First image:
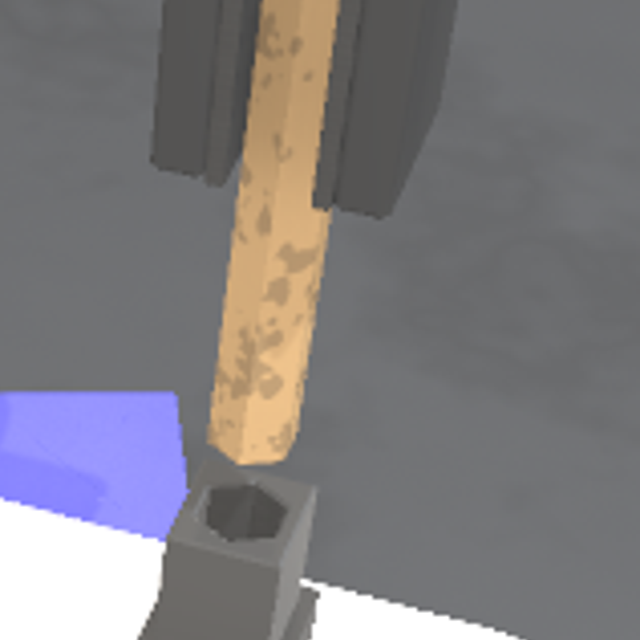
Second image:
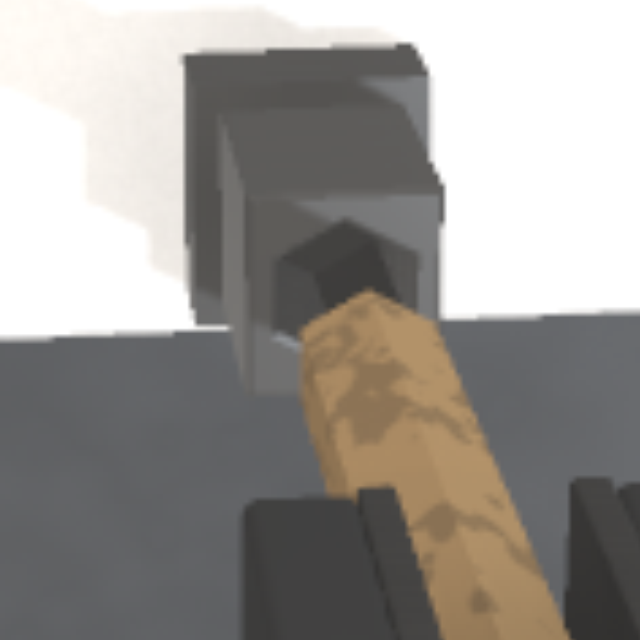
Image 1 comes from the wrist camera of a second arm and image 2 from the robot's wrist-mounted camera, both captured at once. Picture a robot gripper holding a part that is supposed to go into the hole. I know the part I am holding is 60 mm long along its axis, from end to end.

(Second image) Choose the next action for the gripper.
It's lined up and straight, so guide it straight in.
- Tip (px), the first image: (251, 440)
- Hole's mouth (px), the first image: (242, 510)
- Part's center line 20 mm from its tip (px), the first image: (273, 285)
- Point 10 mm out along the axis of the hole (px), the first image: (252, 438)
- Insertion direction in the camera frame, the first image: [0.00, 0.68, 0.73]
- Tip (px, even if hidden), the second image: (366, 358)
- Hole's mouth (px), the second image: (344, 295)
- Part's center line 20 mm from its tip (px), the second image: (420, 509)
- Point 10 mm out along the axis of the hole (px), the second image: (367, 359)
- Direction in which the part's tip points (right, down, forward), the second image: [-0.04, -0.33, 0.94]
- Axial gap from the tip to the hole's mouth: 9.7 mm
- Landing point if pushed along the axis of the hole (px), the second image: (344, 296)
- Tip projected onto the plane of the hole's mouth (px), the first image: (241, 510)

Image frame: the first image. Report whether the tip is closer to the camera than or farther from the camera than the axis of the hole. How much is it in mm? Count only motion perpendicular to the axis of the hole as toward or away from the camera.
0.0 mm
